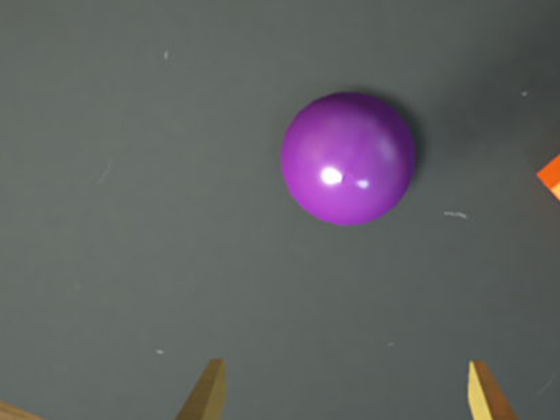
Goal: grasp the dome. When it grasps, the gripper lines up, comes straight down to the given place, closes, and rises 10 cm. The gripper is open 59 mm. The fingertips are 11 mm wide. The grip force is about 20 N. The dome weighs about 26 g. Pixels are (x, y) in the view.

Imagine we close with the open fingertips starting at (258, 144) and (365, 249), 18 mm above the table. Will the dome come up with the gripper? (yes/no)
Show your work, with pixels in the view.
Way in: clear.
The fingers overlap it by 7 mm from their tips.
They meet a corner or a slope.
That's too steep for friction to hold.
Answer: no
